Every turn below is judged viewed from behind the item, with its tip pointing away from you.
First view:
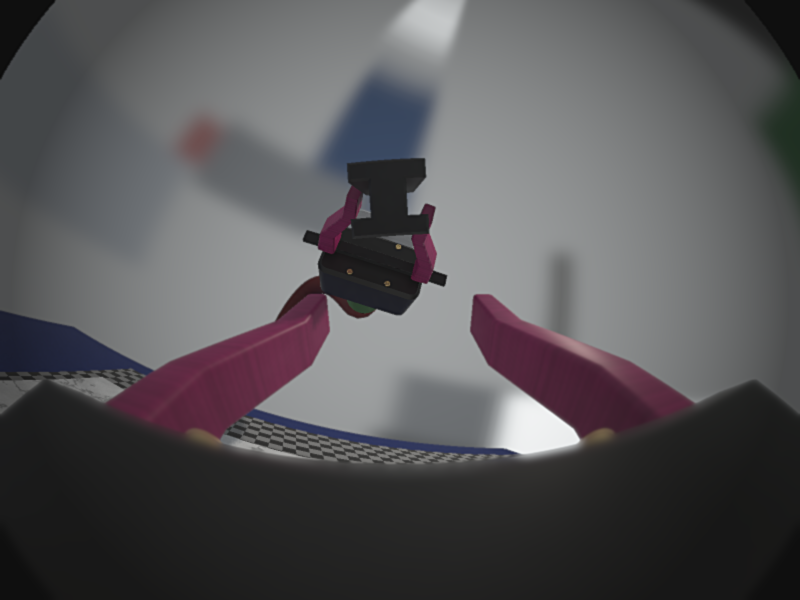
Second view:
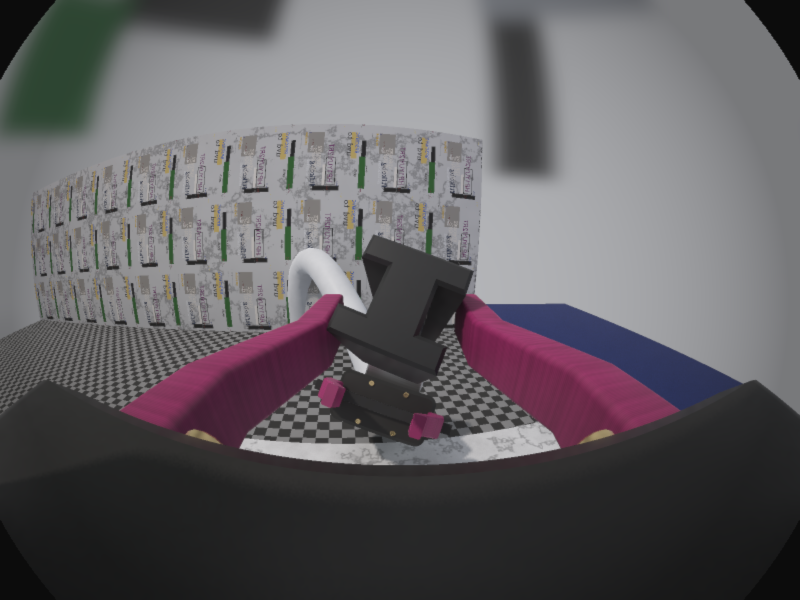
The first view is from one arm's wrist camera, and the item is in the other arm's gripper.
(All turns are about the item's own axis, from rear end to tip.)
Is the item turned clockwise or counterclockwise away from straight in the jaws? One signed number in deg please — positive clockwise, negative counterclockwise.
22
